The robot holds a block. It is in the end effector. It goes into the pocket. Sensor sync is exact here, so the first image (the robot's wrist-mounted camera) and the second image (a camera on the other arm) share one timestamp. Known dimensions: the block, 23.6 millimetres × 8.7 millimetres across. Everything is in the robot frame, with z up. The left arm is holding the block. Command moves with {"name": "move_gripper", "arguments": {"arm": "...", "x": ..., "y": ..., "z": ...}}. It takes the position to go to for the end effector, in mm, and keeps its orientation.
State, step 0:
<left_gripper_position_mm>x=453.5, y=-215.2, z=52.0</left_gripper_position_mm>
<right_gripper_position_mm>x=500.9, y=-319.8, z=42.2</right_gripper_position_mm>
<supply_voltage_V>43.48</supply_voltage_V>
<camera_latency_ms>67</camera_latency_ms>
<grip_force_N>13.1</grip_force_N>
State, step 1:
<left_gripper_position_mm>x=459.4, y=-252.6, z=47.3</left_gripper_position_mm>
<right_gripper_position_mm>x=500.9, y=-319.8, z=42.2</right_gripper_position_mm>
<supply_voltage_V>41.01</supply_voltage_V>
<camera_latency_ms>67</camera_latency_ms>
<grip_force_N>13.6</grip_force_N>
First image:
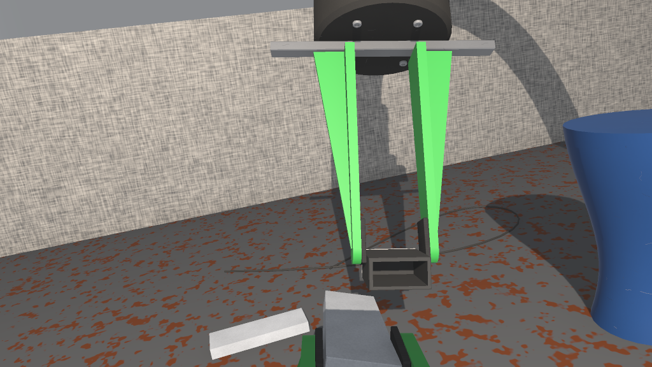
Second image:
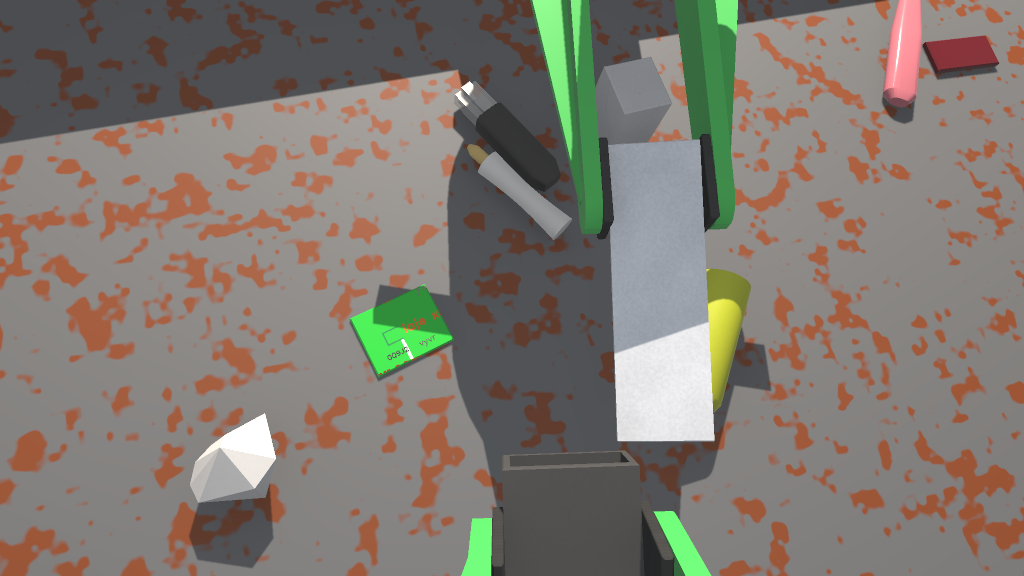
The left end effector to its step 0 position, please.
{"name": "move_gripper", "arguments": {"arm": "left", "x": 453.5, "y": -215.2, "z": 52.0}}
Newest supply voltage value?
41.01 V
